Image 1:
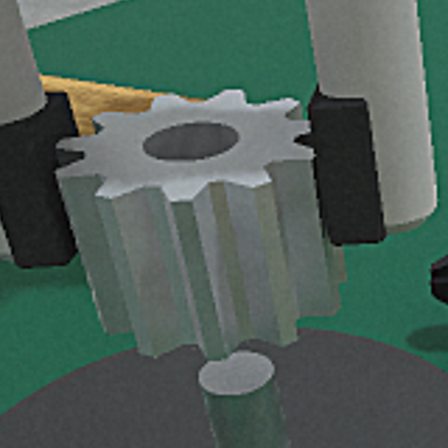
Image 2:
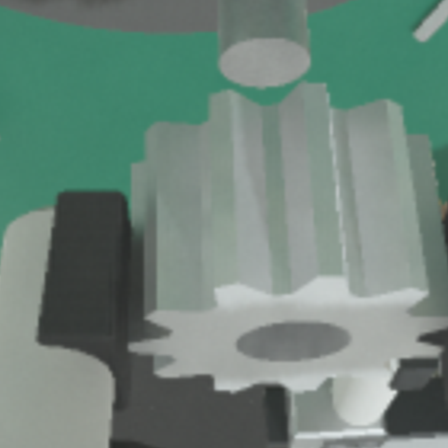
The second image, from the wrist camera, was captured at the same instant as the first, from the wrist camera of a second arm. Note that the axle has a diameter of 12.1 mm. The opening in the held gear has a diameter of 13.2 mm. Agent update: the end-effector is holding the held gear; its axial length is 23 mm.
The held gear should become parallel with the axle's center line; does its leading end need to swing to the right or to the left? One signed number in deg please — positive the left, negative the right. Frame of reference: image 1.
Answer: -1

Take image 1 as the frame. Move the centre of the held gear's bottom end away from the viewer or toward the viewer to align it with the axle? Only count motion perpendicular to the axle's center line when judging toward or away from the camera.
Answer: away

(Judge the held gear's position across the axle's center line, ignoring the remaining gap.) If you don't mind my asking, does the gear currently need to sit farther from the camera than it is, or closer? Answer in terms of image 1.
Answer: farther
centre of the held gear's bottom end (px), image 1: (224, 295)
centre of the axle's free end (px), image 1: (236, 373)
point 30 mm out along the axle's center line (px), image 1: (193, 194)
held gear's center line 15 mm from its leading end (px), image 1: (203, 198)
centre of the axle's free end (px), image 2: (264, 63)
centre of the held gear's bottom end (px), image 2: (281, 165)
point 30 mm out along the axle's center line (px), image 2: (277, 278)
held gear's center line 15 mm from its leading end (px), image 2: (288, 276)
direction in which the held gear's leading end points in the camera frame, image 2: [-0.04, -0.84, 0.54]
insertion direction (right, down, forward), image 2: [-0.04, -0.86, 0.51]
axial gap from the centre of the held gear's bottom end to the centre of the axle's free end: 14.6 mm
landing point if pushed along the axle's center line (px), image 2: (274, 67)
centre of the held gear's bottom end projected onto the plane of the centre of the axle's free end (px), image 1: (243, 376)

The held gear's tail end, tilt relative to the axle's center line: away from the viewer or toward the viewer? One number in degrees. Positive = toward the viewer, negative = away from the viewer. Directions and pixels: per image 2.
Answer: 2

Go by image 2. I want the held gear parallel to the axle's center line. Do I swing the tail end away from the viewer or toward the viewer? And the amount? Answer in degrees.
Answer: 2° away

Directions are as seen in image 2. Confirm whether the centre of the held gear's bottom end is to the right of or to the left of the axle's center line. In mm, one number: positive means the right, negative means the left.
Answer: 1.3
